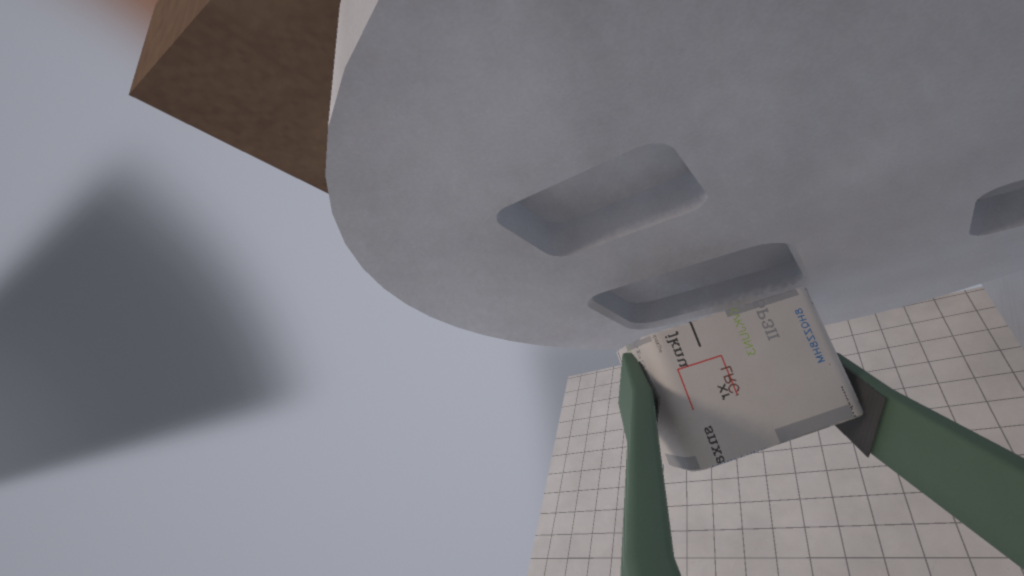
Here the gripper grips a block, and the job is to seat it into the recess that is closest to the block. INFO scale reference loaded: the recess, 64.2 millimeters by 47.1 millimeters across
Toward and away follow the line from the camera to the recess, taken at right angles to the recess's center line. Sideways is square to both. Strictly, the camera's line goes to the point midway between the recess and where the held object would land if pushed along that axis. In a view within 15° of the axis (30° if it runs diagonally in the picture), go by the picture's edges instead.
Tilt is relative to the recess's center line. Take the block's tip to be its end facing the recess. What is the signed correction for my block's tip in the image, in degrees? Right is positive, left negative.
9°
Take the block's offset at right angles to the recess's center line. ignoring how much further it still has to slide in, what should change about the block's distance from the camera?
make it closer
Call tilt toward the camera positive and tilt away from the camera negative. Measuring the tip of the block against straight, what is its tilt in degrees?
+14°
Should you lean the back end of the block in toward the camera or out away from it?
toward
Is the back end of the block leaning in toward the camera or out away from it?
away
